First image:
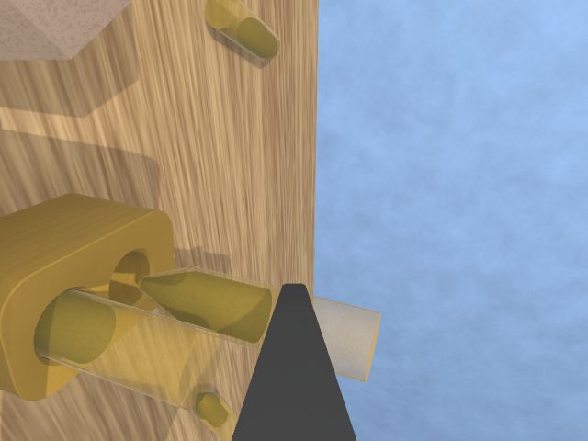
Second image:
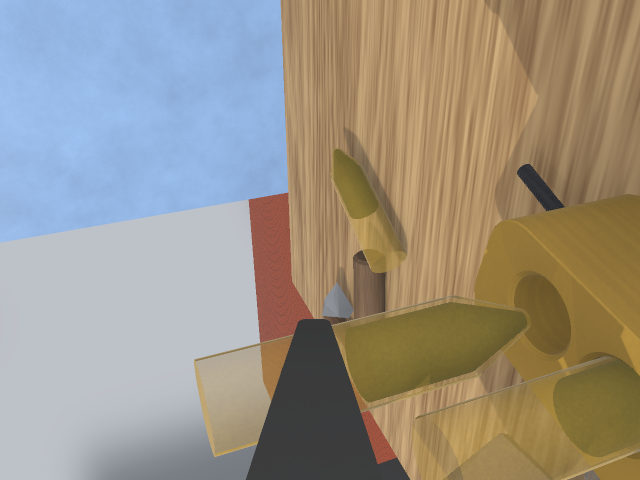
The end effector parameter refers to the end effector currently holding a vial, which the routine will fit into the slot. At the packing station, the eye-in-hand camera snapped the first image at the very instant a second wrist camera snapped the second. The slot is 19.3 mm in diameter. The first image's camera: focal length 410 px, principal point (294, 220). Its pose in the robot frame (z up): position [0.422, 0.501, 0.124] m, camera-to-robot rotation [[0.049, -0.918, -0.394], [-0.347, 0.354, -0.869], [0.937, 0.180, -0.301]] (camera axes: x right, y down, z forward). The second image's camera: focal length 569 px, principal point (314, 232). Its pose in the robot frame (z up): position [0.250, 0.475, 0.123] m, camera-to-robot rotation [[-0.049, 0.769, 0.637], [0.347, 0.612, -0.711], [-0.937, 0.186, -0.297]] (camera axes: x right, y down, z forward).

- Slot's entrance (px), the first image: (133, 280)
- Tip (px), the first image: (142, 283)
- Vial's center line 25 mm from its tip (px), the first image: (210, 301)
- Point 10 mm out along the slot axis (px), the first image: (159, 287)
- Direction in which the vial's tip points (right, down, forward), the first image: [-0.94, -0.18, 0.30]
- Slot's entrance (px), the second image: (536, 315)
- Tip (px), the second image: (524, 319)
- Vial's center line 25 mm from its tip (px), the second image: (430, 344)
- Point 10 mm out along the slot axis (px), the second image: (501, 325)
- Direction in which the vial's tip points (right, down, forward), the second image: [0.94, -0.18, 0.30]
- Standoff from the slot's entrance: 0.4 cm
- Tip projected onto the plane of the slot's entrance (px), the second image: (536, 315)
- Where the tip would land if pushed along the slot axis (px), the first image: (133, 280)

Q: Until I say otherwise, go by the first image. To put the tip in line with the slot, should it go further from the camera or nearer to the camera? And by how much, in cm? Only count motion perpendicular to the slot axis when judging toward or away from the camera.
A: 0.0 cm

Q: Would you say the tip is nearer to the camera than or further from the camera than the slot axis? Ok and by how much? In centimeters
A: 0.0 cm

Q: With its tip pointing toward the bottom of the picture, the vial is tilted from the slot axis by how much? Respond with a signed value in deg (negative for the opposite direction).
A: -0.1
